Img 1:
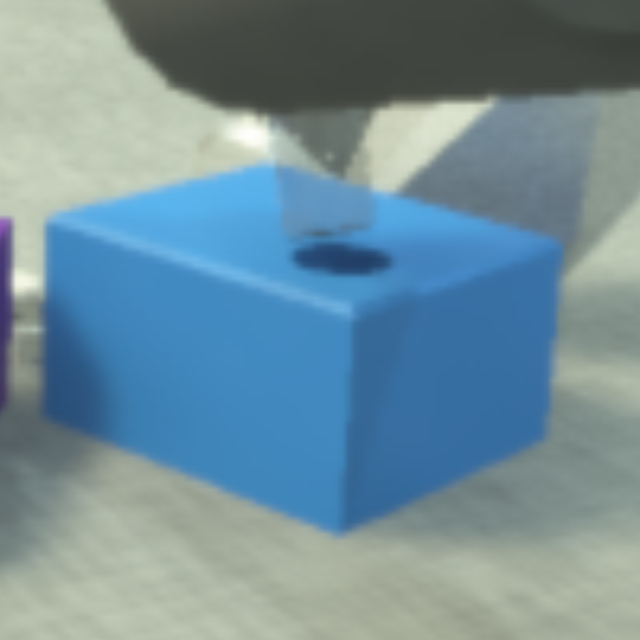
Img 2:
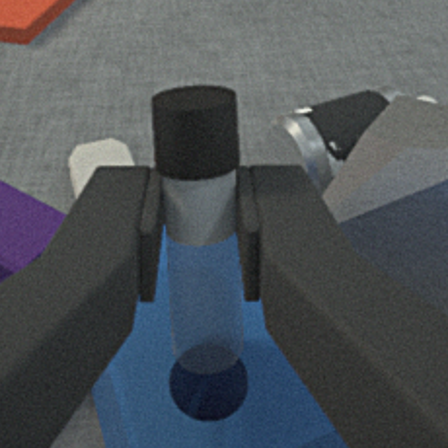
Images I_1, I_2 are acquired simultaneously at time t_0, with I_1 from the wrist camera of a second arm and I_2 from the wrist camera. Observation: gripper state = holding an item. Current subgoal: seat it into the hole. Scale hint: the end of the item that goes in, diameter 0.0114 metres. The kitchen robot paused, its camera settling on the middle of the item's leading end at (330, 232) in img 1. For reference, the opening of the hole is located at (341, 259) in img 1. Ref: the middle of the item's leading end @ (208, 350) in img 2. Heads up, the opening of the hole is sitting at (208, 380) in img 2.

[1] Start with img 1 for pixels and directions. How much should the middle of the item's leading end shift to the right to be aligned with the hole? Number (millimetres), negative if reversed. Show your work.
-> Tip at (330, 232), hole at (341, 259)
Gap along the axis ≈ 2.6 mm
Pushed straight in, it lands at (329, 252)
Its miss has a component of 12.0 px to the left
Scale that way ≈ 8.19 px/mm
Offset = 12.0 / 8.19 = 1.5 mm
So: +1.5
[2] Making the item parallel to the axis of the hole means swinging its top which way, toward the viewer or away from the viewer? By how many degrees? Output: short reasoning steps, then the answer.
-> If it were straight, the item would be seen about 73° from end-on
It's seen about 86° from end-on
Its top leans 86 - 73 = 13° away from the viewer, so its tip points toward the viewer
So: toward, 13 degrees
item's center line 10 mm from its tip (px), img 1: (319, 151)
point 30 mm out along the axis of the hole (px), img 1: (356, 16)
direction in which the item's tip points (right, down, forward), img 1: [0.13, 0.99, 0.02]
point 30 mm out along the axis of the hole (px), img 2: (210, 223)
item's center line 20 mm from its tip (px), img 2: (201, 226)
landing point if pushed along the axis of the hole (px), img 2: (208, 363)
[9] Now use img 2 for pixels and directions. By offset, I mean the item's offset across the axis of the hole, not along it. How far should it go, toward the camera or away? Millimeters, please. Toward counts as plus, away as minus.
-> +2.9 mm
